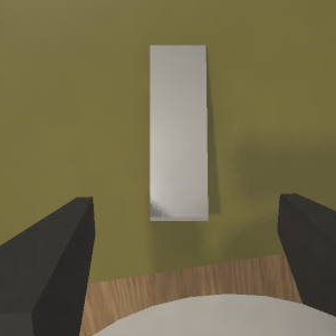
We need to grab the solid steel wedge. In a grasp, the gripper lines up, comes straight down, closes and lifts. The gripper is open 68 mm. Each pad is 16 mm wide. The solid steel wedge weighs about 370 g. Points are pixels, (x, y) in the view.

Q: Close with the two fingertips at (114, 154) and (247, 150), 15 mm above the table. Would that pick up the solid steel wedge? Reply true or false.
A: true
